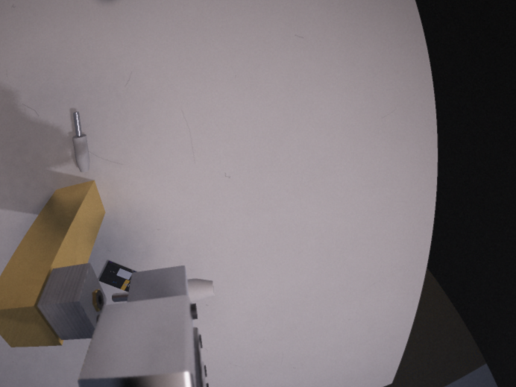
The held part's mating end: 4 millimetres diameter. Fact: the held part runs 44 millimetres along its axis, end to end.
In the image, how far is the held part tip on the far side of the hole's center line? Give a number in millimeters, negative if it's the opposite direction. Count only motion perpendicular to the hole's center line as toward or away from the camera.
-3.7
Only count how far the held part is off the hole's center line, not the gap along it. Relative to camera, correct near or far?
Far
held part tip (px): (112, 297)
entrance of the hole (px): (100, 300)
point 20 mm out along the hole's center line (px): (141, 295)
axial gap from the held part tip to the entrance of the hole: 7.7 mm
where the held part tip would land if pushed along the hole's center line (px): (97, 299)
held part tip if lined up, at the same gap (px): (115, 298)
